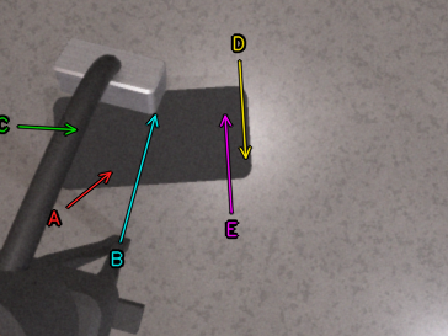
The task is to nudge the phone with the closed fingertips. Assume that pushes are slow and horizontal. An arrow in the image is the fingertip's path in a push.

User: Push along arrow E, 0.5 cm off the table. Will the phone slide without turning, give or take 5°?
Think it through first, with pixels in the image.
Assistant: The push goes from (231, 212) to (225, 115).
In the image, it goes mostly up.
The center of mass is at (153, 137).
The push's line passes right of the center of mass.
Pushing up, right of the center of mass, turns it counterclockwise.
Answer: No.
